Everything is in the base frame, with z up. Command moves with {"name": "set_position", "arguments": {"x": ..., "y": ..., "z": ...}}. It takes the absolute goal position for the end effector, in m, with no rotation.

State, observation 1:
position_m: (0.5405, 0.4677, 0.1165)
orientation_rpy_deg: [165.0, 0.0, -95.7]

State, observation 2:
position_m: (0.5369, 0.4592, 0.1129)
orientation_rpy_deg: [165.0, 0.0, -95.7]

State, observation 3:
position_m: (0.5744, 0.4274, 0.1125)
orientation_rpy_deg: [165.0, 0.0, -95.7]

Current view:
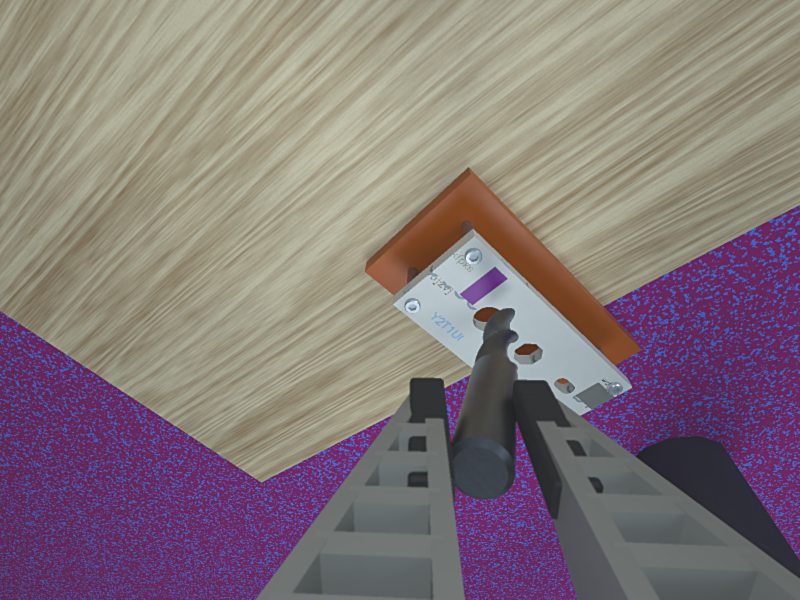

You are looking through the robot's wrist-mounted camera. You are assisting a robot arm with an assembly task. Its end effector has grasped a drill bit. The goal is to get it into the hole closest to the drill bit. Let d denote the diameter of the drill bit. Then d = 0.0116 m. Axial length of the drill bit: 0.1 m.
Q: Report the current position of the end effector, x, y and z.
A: (0.5744, 0.4274, 0.1125)

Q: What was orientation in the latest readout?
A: [165.0, 0.0, -95.7]

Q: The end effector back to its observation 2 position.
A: {"name": "set_position", "arguments": {"x": 0.5369, "y": 0.4592, "z": 0.1129}}

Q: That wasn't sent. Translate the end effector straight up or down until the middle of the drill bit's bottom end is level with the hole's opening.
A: {"name": "set_position", "arguments": {"x": 0.5744, "y": 0.4274, "z": 0.1022}}

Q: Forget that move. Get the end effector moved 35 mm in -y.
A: {"name": "set_position", "arguments": {"x": 0.5744, "y": 0.3924, "z": 0.1125}}
